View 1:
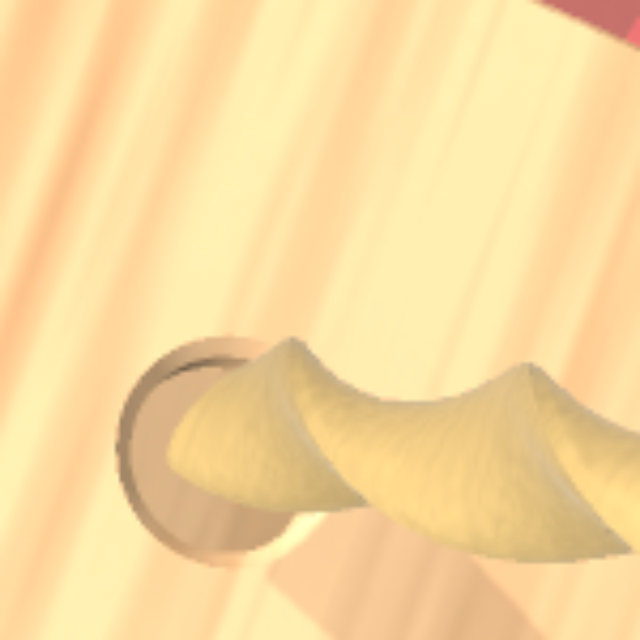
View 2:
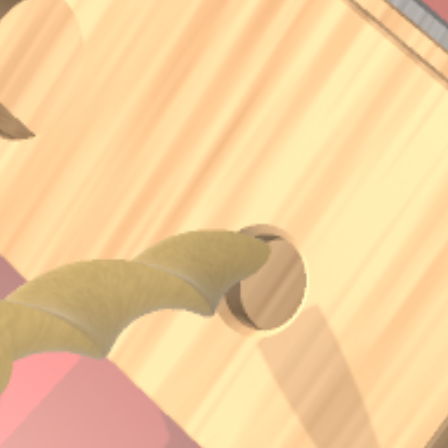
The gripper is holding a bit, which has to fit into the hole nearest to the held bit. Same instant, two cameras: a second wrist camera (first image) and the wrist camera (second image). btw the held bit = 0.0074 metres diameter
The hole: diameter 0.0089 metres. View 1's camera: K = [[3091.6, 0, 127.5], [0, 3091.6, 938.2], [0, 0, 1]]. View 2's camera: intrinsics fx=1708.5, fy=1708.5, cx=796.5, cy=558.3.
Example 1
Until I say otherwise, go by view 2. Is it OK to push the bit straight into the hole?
No. Tilt the bit's rear end 14° up in the image and 14° away from the camera, pivoting on its leading end. Shift the bit 1.1 mm down in the image and 0.6 mm towards the camera. Then slide it straight in.
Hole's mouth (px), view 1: (230, 452)
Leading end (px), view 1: (231, 415)
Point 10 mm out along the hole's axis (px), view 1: (281, 414)
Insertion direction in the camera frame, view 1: [-0.18, 0.00, 0.98]
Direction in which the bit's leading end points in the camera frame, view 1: [-0.42, -0.22, 0.88]
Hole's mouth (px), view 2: (259, 281)
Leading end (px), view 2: (235, 262)
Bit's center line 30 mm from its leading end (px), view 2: (62, 319)
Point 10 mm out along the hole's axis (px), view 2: (190, 263)
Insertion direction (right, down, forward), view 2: [0.30, -0.01, 0.96]
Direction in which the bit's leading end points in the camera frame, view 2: [0.11, -0.30, 0.95]
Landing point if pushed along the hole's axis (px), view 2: (257, 267)
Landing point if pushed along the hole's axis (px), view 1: (216, 427)
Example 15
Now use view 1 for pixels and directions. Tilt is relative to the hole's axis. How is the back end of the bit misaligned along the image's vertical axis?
Tilted down
